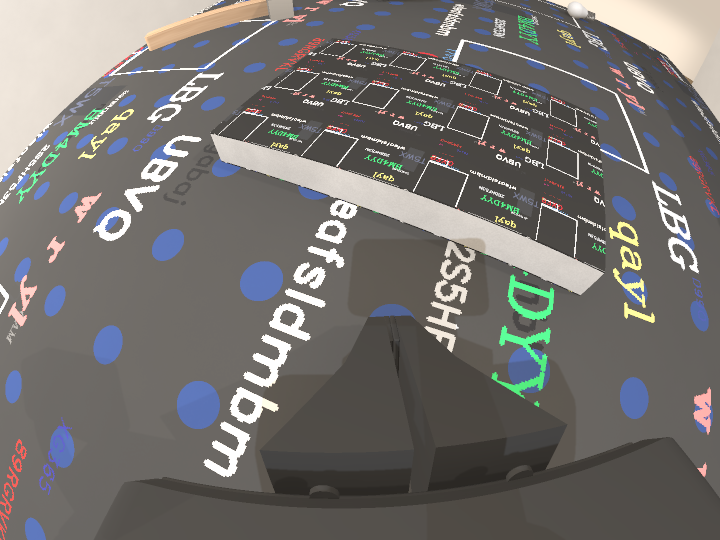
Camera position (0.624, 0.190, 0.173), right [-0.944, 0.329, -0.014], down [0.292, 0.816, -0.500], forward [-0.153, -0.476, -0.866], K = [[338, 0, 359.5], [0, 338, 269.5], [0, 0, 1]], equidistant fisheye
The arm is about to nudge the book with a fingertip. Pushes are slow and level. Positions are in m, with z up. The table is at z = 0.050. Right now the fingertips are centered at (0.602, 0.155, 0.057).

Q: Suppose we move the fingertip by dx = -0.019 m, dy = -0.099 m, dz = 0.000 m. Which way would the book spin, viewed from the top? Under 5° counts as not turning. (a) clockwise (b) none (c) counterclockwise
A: a
